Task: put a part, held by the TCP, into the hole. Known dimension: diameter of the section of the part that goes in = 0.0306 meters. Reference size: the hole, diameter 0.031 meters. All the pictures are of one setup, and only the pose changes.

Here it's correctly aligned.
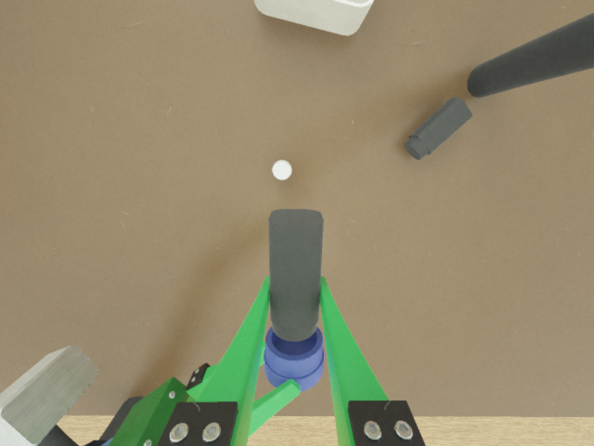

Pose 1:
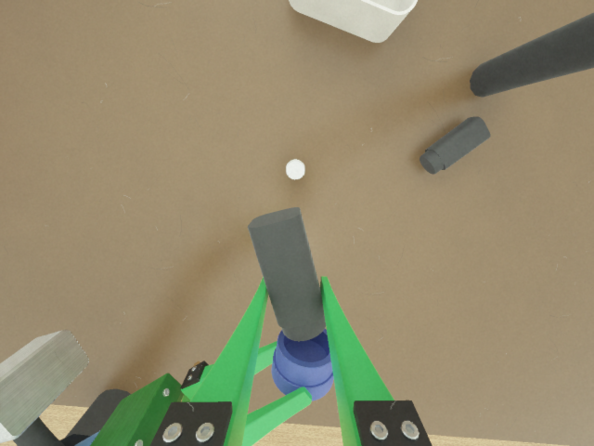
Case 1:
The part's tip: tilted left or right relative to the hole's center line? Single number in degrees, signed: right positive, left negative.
21.4
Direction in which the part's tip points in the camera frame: [0.24, 0.94, 0.23]
